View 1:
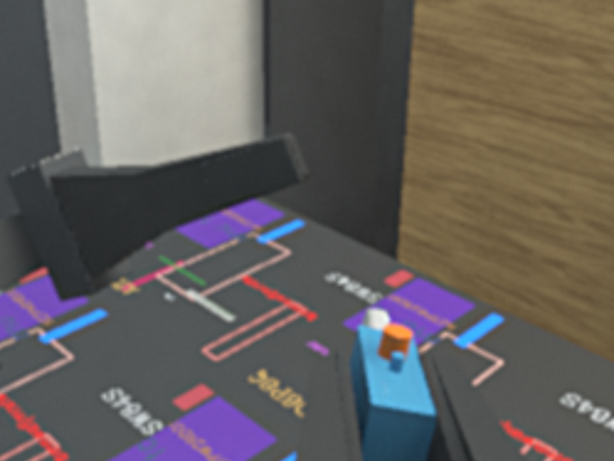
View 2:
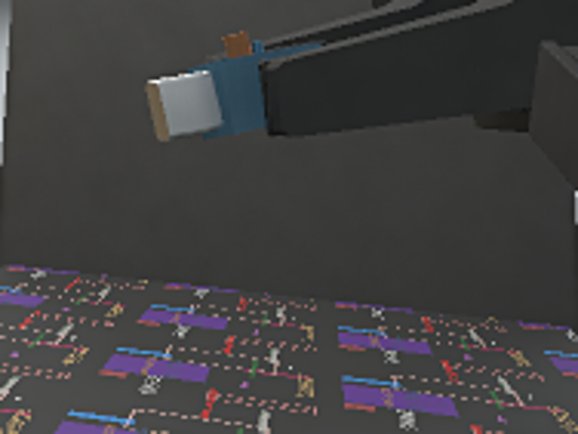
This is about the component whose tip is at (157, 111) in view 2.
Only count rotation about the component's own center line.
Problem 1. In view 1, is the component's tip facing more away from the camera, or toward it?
away
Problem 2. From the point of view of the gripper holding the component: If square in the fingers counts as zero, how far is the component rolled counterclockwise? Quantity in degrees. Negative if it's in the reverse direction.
-11
